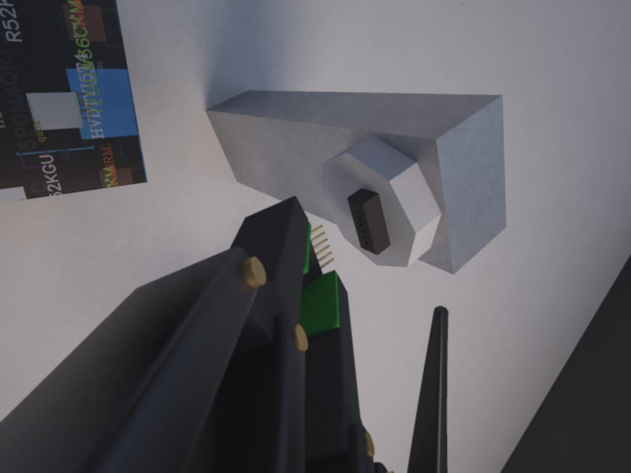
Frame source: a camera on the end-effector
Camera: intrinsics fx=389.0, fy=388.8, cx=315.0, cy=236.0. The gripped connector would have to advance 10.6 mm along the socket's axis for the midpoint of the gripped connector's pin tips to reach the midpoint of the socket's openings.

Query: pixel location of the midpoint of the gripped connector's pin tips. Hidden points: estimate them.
(328, 242)
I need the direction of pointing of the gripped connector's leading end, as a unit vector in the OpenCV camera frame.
[0.74, -0.45, 0.49]
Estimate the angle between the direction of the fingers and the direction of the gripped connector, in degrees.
48.1
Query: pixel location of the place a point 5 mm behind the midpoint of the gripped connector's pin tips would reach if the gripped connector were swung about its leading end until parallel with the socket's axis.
(316, 250)
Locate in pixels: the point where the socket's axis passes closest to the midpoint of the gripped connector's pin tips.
(338, 244)
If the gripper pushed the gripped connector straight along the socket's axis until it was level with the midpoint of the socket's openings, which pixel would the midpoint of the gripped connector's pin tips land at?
(350, 226)
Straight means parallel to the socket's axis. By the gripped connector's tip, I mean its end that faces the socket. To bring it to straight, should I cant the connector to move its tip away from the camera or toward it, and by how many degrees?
Tip toward the camera, 7.1°
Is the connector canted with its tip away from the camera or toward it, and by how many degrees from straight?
Tip away from the camera, 7.1°
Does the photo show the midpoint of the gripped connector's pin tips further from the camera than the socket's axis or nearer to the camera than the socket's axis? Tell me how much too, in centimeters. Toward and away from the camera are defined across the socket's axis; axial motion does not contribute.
0.58 cm further
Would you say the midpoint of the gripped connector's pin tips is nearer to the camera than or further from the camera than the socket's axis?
Further
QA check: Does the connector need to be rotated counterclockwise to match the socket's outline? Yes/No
No
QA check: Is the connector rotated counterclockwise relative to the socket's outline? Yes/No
Yes
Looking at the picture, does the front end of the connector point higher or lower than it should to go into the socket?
lower
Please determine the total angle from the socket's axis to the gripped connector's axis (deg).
7.5
